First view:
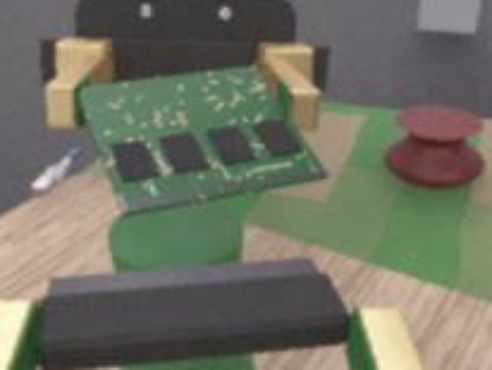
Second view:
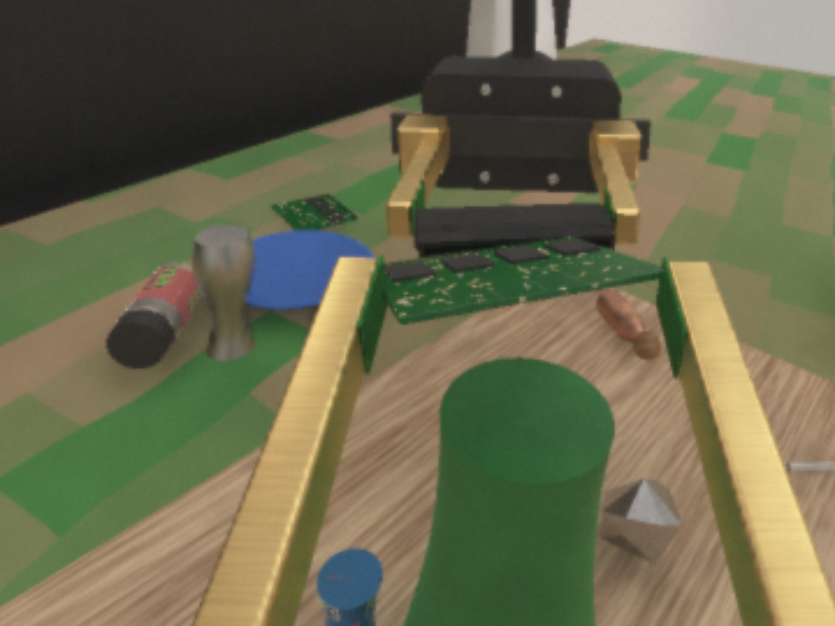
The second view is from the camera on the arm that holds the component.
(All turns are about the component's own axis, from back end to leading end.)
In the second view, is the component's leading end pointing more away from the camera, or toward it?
Away

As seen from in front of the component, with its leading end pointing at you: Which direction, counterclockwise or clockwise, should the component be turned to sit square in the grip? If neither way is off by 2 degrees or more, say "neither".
Counterclockwise

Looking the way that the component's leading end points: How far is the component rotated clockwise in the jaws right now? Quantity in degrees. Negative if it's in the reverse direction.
-5

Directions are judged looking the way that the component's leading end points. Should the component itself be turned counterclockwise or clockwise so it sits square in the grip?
Clockwise

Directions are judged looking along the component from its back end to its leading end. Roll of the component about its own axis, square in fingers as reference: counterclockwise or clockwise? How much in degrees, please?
Counterclockwise, 5 degrees
